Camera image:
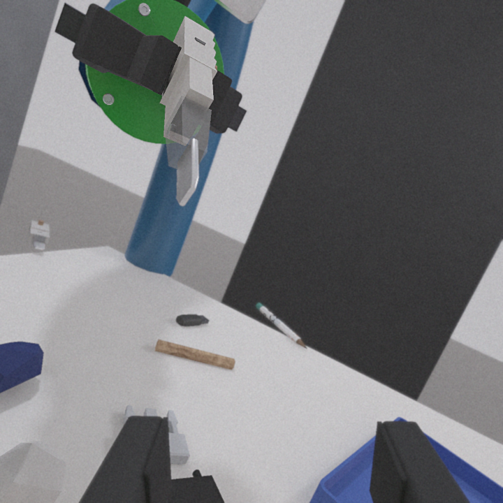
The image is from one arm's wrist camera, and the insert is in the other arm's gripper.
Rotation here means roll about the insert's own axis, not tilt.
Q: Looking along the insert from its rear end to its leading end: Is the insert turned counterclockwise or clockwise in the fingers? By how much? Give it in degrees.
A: clockwise, 3.3°
